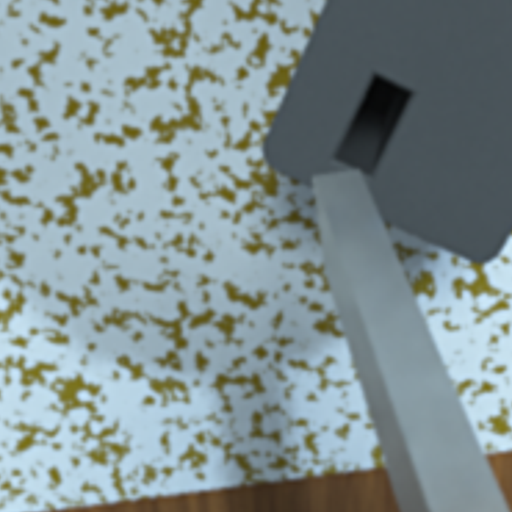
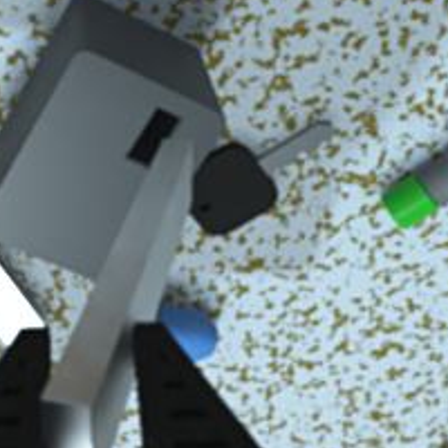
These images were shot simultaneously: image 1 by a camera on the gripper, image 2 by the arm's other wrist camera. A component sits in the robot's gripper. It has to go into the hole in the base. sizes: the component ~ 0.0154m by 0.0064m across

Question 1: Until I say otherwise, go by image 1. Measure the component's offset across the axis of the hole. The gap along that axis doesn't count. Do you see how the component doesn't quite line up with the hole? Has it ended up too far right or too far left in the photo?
It's ended up too far left.
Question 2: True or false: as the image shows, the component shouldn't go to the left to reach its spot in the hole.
True
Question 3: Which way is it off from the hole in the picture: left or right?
Left
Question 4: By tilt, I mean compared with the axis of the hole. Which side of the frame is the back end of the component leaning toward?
Right
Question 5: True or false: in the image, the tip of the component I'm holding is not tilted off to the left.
False
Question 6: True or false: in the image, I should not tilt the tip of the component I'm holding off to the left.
True
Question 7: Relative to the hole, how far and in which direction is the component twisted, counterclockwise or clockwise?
It's twisted 29.6° counterclockwise.
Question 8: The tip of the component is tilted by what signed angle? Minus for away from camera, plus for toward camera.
+2.5°
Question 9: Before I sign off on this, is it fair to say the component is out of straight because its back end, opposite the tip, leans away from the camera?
Yes
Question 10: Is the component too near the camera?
No
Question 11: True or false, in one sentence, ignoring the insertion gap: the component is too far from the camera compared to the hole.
True, it is too far from the camera.
